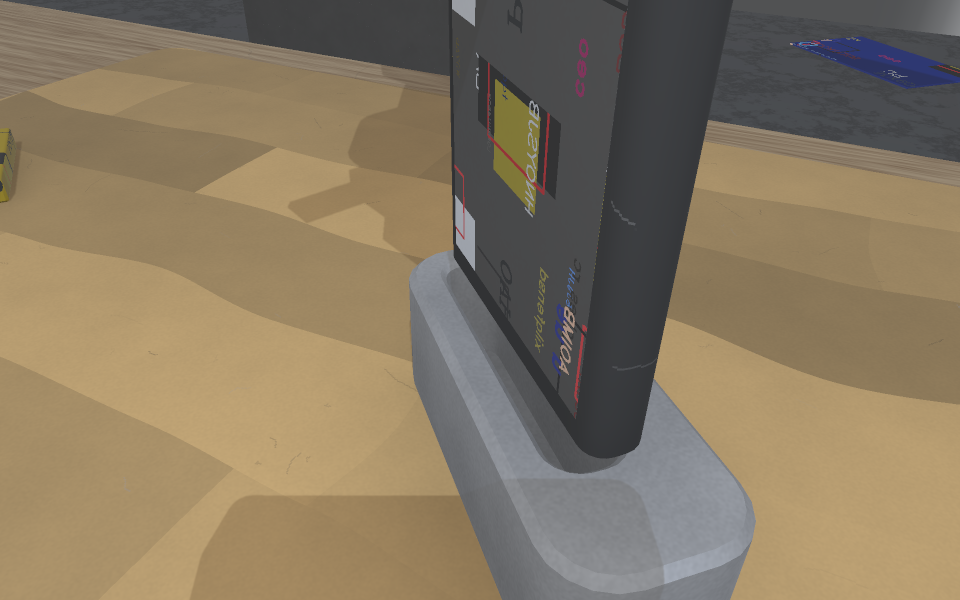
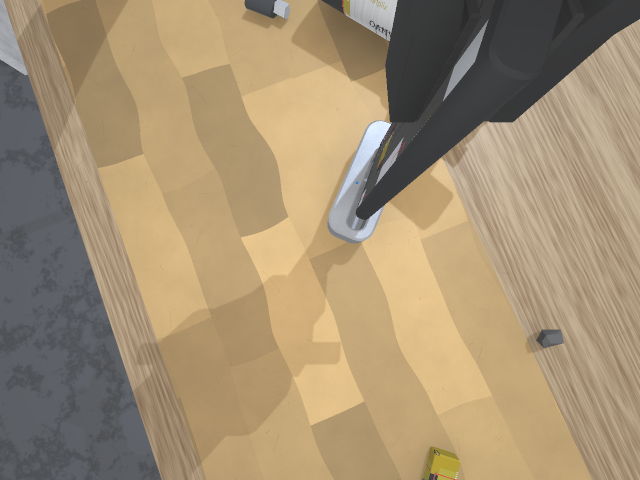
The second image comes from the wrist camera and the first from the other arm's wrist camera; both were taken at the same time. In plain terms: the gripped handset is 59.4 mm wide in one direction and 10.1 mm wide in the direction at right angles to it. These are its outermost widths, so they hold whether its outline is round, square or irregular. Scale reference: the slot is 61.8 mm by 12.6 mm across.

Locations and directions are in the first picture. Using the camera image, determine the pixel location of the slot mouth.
(520, 344)
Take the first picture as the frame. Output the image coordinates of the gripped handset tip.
(532, 333)
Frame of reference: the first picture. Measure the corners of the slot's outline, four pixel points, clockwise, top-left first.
(440, 265), (495, 256), (633, 454), (558, 474)
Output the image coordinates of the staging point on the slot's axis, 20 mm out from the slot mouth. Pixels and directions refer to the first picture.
(526, 250)
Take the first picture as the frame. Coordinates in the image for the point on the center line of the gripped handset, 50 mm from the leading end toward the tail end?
(551, 41)
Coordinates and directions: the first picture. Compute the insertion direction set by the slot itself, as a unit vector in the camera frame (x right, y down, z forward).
[-0.02, 0.83, 0.56]
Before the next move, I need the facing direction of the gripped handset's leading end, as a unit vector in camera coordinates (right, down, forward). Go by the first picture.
[-0.01, 0.80, 0.60]
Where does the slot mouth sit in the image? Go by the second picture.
(370, 188)
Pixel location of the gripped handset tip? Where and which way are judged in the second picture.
(375, 179)
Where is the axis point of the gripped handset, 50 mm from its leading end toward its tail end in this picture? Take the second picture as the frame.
(402, 142)
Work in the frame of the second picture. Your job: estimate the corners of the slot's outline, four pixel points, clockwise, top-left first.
(378, 146), (395, 152), (362, 232), (345, 225)
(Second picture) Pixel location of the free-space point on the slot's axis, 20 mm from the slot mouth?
(376, 179)
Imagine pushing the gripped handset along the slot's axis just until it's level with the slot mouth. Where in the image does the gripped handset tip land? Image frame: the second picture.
(373, 181)
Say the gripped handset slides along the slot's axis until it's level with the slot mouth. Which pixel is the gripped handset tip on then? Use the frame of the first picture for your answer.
(530, 361)
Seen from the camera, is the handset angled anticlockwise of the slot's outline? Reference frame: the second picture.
Yes
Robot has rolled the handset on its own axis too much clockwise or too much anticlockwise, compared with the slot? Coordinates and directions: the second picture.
anticlockwise
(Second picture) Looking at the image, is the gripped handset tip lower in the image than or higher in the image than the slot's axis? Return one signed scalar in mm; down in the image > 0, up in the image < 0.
-4.7
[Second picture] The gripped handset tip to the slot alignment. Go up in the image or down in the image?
Down
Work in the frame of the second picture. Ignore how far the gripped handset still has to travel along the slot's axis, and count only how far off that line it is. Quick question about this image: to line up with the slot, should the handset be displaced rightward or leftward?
It should be displaced leftward.
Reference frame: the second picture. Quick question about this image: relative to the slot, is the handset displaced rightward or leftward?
It's displaced rightward.
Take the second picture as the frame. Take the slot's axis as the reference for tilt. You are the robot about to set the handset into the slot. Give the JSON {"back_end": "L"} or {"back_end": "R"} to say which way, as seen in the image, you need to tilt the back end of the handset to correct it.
{"back_end": "L"}
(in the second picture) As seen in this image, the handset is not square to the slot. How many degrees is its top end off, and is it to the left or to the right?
3 degrees, to the right
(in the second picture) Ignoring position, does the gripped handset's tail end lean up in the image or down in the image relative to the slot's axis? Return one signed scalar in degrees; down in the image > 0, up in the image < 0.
-2
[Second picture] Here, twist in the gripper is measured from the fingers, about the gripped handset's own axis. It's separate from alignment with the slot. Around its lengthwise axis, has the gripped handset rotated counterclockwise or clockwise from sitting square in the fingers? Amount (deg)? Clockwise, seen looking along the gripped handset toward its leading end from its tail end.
Clockwise, 21°
